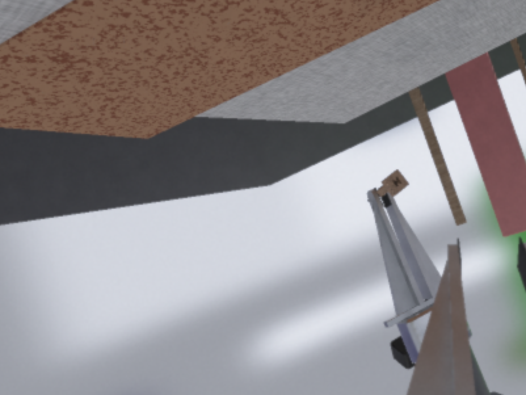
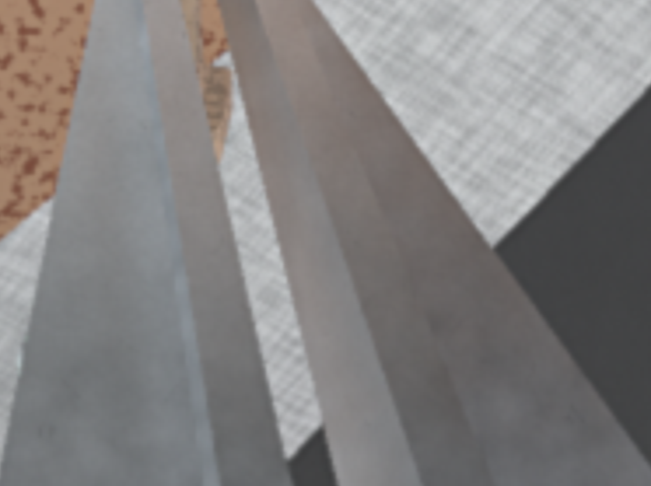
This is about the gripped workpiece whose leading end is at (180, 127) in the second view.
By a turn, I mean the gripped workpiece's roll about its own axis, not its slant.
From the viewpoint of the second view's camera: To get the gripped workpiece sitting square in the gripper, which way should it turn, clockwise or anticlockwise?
anticlockwise

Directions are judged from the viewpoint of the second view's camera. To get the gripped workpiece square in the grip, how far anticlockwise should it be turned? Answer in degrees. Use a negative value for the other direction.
19

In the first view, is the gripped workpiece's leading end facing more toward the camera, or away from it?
toward
